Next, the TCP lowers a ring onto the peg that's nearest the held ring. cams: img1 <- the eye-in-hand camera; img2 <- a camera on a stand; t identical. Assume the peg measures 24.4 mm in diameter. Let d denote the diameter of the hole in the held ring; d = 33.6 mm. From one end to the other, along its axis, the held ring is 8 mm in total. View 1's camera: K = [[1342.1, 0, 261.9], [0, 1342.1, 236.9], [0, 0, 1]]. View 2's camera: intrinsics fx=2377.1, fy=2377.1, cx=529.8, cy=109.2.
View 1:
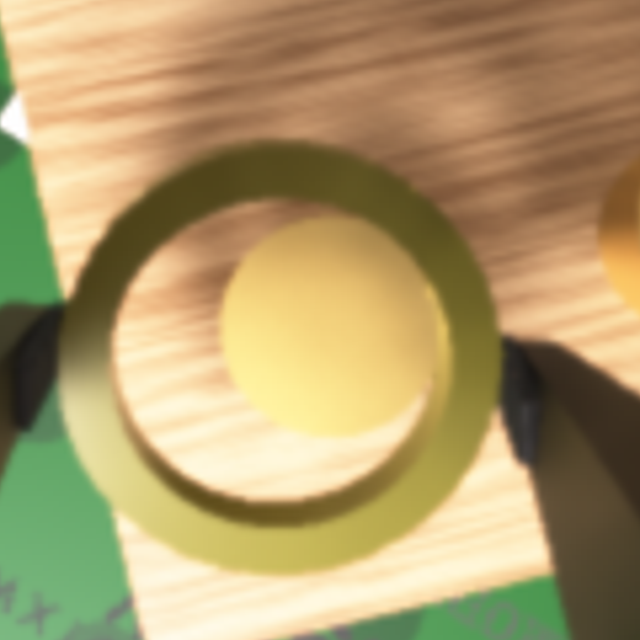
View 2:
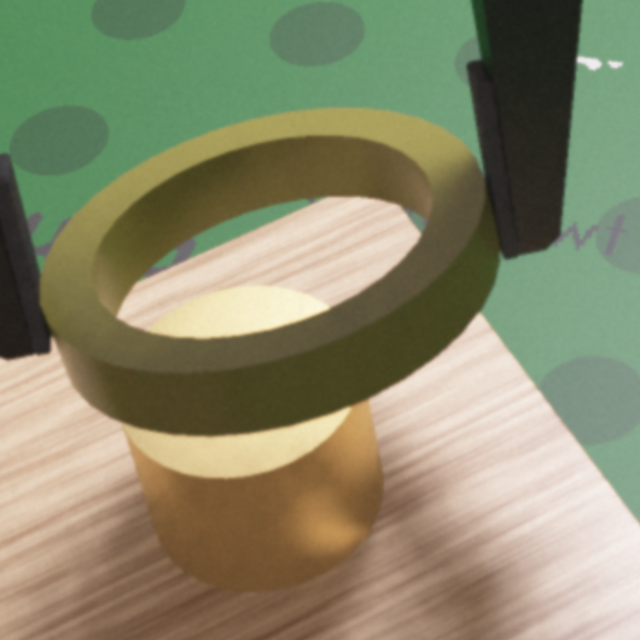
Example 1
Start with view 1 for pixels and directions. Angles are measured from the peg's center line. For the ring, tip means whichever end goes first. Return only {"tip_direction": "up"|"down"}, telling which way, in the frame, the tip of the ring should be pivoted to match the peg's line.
{"tip_direction": "down"}

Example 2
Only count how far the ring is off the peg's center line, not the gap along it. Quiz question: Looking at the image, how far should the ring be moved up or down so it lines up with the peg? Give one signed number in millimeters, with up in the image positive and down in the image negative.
+2 mm

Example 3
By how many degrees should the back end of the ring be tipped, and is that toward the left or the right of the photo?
3°, toward the left.

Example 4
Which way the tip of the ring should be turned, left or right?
It should be turned to the right.

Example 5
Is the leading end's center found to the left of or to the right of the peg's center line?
Left

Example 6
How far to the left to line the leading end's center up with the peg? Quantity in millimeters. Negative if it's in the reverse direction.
-6
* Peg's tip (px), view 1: (331, 327)
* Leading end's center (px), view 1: (277, 347)
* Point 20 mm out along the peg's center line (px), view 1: (339, 327)
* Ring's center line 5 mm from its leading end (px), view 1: (279, 360)
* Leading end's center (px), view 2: (281, 294)
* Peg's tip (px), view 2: (239, 378)
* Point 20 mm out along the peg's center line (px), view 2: (204, 241)
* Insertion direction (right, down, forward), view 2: [0.08, 0.72, 0.69]
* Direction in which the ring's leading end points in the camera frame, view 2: [0.19, 0.84, 0.50]
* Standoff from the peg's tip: 8 mm
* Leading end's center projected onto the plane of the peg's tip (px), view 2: (293, 347)
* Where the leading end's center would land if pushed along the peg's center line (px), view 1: (277, 346)

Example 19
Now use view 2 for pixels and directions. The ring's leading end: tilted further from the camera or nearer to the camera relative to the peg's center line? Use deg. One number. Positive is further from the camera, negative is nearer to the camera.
-14
